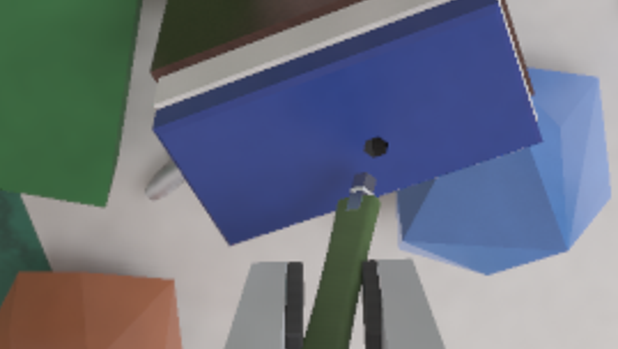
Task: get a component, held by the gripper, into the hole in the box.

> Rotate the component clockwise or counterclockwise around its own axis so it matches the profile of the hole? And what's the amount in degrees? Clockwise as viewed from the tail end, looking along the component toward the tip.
counterclockwise, 2°

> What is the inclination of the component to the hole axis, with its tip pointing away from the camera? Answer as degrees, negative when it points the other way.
-6

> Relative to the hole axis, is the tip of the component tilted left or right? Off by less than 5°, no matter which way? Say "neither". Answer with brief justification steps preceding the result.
Tip at [364, 180]
30 mm back along its center line: [330, 326]
If it were straight, that would be at [378, 312]
The difference has a component of 50.2 px left
At about 6.99 px/mm, that's 50.2 / 6.99 = 7.2 mm
Its tail end leans asin(7.2 / 30) = 14° that way, so its tip points right
Answer: right

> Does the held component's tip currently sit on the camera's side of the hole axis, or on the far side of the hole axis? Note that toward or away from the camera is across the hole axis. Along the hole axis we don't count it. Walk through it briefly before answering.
Tip at [364, 180], hole at [376, 147]
Gap along the axis ≈ 5.8 mm
Pushed straight in, it lands at [362, 159]
Its miss has a component of 10.7 px away from the camera
Scale that way ≈ 4.62 px/mm
Offset = 10.7 / 4.62 = 2.3 mm
Answer: far side
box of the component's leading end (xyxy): [353, 171, 376, 188]
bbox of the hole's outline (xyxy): [363, 136, 388, 157]
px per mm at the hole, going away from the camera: 4.7
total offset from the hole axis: 3.4 mm
